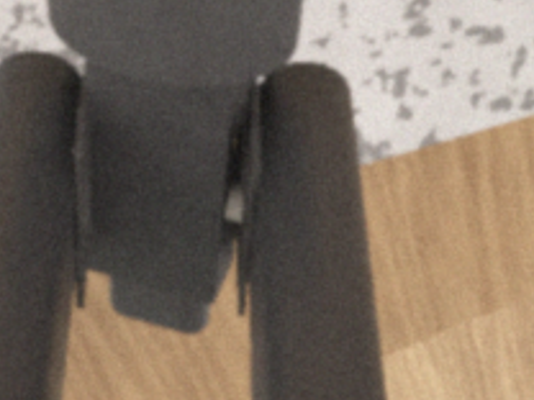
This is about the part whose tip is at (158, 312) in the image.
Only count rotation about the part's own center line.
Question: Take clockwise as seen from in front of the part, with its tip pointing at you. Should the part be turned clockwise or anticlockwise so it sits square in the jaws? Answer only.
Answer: clockwise

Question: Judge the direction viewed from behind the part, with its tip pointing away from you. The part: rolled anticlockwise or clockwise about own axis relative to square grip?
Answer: clockwise

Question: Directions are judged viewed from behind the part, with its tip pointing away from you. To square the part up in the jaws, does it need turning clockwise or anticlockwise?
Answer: anticlockwise
